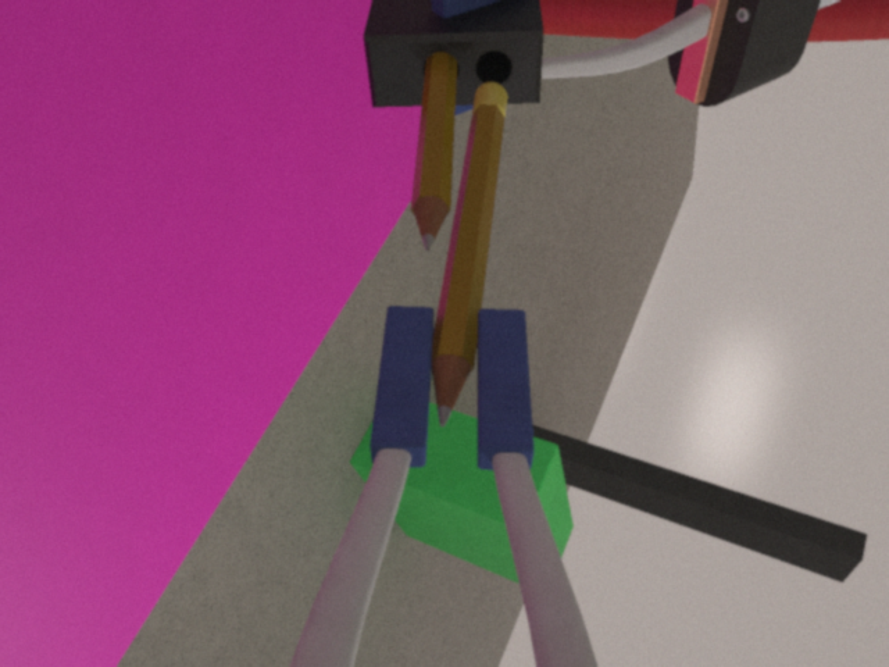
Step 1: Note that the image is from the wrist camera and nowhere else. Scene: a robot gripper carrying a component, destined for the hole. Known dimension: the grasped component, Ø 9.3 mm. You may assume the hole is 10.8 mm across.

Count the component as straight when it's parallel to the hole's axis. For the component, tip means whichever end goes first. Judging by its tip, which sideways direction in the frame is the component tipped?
Right
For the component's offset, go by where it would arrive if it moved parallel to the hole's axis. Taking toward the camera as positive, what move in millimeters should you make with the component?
3.9 mm
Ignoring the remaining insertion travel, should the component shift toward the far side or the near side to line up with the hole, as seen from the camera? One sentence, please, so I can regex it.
It should shift toward the near side.
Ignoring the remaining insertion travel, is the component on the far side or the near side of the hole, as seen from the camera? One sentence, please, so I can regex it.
It is on the far side.
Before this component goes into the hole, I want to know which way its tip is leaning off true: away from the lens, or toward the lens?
Toward the lens
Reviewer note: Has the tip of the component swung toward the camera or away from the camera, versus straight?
The tip has swung 2° toward the camera.
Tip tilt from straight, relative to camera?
2° toward the camera.
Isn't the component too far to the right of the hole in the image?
No
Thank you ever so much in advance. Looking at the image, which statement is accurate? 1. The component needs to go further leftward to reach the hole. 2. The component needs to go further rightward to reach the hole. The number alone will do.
2
